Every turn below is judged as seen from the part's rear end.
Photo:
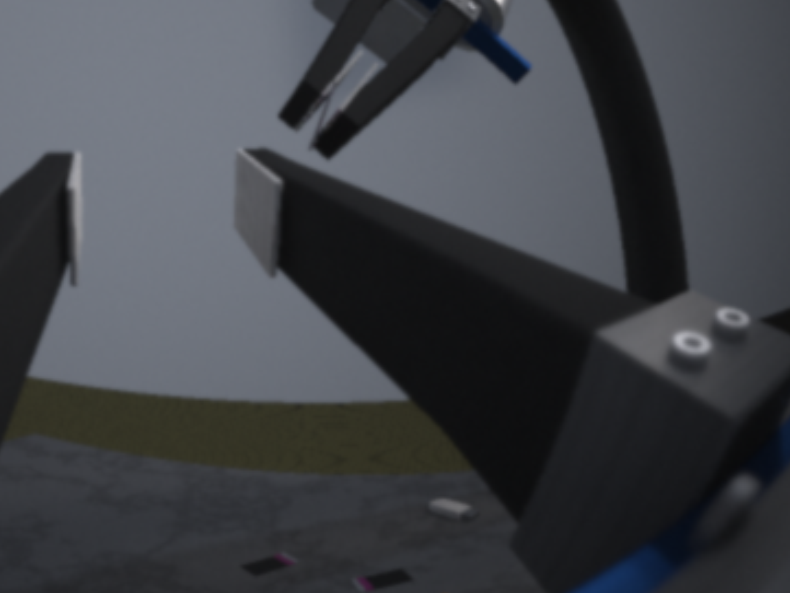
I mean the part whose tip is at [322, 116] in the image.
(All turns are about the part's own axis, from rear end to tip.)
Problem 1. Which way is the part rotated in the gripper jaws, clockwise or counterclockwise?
Clockwise
